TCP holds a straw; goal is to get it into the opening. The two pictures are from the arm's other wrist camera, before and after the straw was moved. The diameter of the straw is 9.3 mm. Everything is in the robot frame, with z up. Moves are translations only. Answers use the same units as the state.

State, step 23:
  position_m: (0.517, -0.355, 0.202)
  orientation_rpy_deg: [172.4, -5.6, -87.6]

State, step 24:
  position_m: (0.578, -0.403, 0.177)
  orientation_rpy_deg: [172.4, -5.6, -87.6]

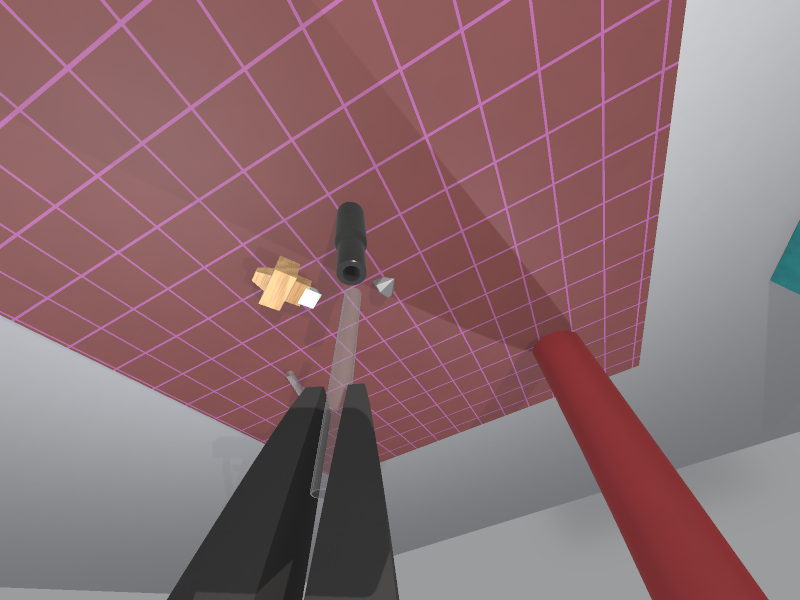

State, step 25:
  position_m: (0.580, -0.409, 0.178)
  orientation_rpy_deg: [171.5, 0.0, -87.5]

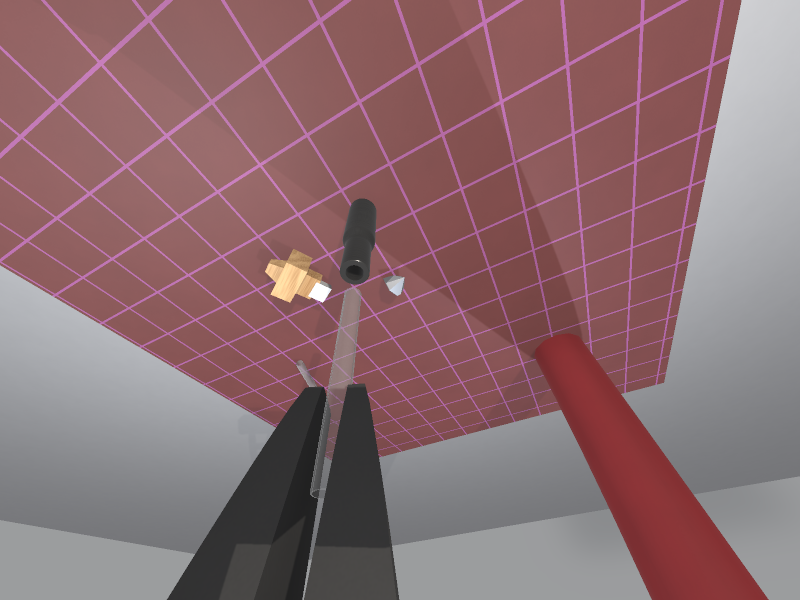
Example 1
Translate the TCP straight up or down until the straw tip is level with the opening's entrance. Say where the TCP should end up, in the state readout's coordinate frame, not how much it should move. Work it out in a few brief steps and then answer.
Now at (0.580, -0.409, 0.178)
Move by (0.000, 0.000, -0.020)
x: 0.580 + 0.000 = 0.580
y: -0.409 + 0.000 = -0.409
z: 0.178 - 0.020 = 0.158
Final answer: (0.580, -0.409, 0.158)

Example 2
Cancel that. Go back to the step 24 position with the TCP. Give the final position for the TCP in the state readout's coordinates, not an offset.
(0.578, -0.403, 0.177)
